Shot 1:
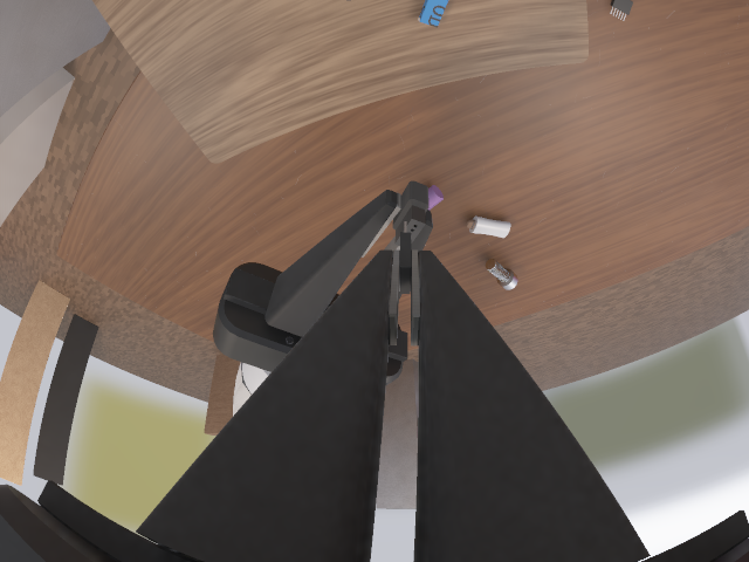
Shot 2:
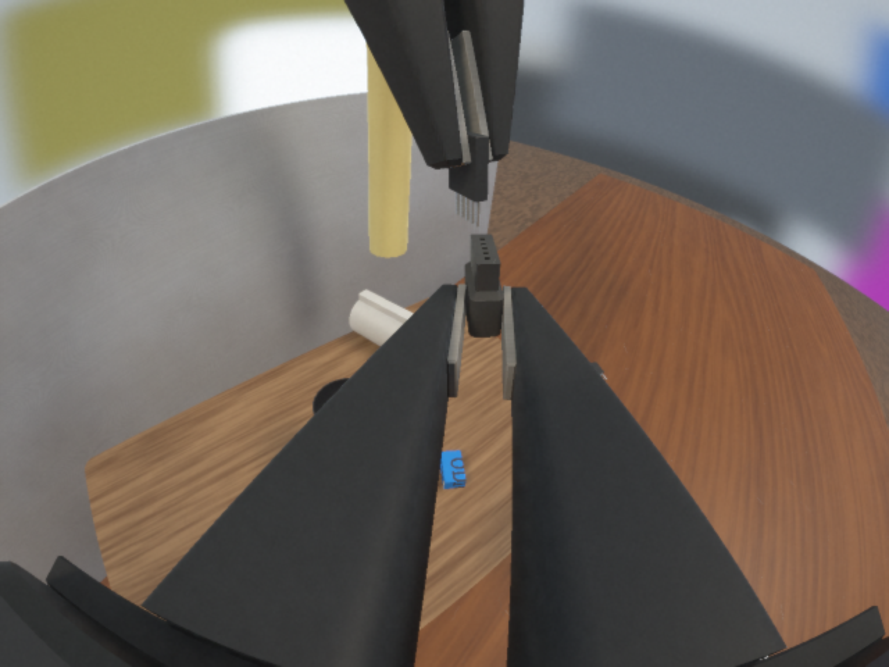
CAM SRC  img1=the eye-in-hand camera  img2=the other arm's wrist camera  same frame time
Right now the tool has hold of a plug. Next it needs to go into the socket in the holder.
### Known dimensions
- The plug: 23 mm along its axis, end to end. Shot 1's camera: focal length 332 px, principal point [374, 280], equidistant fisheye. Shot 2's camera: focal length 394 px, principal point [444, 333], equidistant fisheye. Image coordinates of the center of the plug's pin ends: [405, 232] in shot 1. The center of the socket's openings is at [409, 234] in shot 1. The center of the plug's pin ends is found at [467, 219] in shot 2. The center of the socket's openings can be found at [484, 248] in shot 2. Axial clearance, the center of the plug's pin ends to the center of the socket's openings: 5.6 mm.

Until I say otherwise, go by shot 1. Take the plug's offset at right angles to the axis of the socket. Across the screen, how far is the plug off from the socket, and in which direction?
2 mm to the left

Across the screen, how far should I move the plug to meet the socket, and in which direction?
2 mm to the right

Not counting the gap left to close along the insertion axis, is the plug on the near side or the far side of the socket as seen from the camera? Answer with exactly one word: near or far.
near

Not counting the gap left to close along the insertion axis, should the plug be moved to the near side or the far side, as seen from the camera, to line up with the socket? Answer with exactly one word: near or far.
far

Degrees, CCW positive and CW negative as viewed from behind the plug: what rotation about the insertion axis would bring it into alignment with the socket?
-25°

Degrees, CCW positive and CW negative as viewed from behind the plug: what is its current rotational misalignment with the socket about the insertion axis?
25°
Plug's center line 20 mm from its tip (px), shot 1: [405, 274]
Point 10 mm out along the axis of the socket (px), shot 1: [408, 253]
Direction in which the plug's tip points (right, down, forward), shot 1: [0.06, -0.77, 0.64]
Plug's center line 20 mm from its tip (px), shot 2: [467, 144]
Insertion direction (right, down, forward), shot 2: [0.02, 0.75, 0.66]
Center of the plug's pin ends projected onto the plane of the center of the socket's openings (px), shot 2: [466, 238]
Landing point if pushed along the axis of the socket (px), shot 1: [405, 222]
